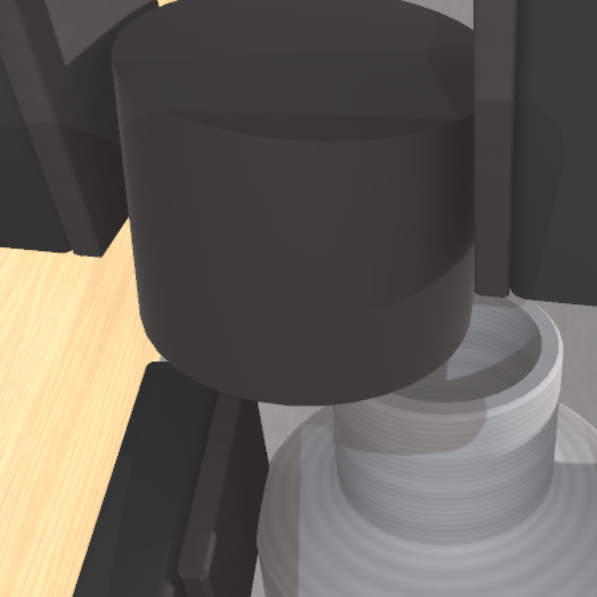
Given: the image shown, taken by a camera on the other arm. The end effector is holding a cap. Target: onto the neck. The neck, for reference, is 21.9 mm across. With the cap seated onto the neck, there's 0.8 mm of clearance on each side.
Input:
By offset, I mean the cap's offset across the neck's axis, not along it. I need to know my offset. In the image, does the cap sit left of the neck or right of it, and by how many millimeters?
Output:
Left of it, 12 mm
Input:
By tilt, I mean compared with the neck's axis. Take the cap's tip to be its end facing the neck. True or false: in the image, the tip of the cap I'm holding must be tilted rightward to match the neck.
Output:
True
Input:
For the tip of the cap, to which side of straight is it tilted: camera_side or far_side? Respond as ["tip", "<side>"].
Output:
["tip", "far_side"]
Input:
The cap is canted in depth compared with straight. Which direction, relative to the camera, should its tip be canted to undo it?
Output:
Toward the camera
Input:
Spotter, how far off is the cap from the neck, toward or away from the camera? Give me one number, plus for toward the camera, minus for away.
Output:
+4 mm
